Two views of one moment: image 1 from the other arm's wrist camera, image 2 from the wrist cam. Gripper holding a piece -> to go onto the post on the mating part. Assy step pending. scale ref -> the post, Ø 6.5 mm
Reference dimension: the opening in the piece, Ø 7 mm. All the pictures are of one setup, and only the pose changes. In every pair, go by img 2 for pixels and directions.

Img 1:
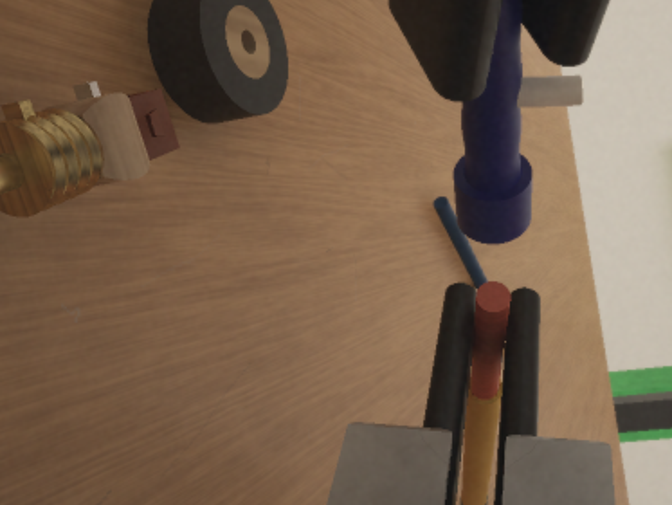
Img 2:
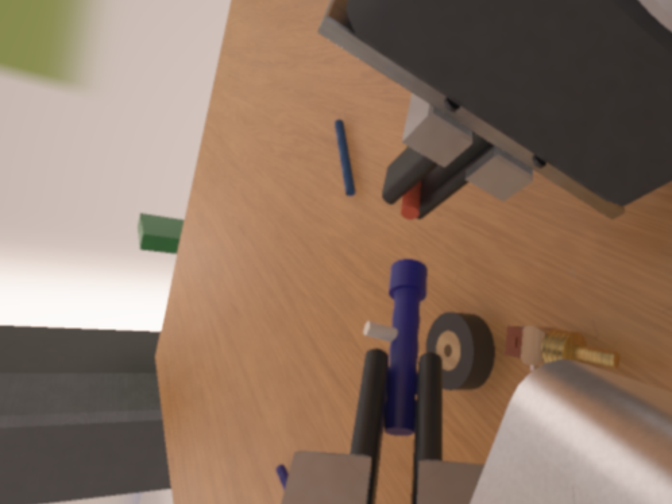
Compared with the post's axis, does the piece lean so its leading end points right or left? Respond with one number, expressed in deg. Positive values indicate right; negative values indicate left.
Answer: -1
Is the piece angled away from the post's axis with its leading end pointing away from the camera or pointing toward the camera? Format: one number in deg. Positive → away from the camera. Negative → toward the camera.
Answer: -7

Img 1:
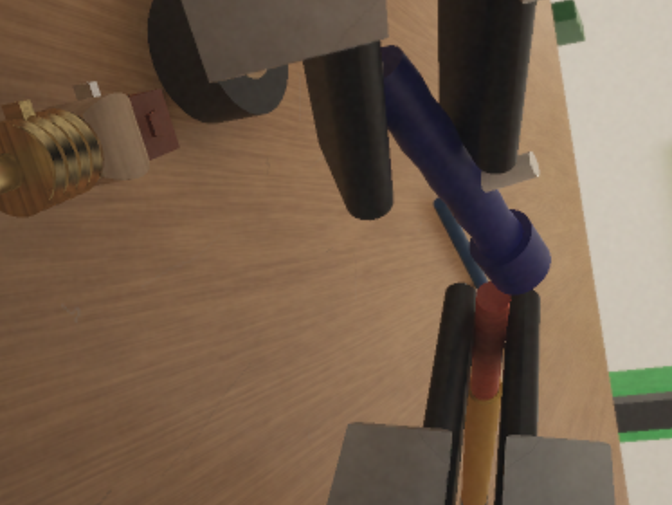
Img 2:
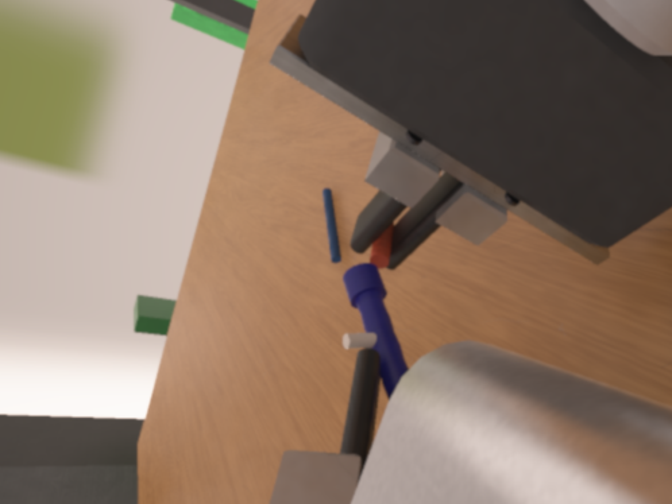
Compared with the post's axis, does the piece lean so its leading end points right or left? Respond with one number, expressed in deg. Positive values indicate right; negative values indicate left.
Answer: -25
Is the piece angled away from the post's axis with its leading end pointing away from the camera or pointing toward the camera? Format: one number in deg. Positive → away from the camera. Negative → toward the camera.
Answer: -11
